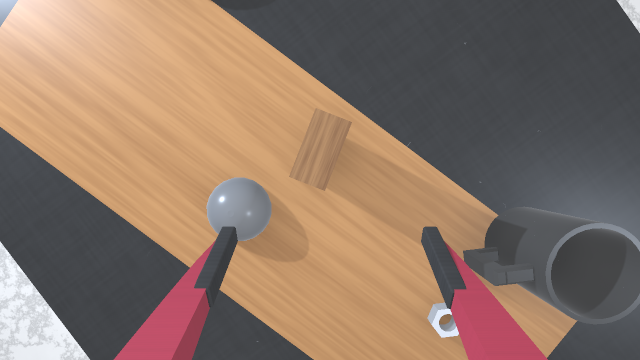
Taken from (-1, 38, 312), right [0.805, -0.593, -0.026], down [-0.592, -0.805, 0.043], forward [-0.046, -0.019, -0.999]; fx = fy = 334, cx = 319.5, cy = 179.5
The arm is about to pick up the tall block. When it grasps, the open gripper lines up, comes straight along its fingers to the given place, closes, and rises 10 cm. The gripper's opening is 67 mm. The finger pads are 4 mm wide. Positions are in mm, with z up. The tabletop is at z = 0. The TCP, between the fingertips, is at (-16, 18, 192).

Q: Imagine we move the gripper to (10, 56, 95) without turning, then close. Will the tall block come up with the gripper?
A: Yes.

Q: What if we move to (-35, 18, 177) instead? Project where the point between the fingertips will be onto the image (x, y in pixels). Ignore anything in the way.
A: (291, 254)

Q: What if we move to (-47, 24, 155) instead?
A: (268, 248)
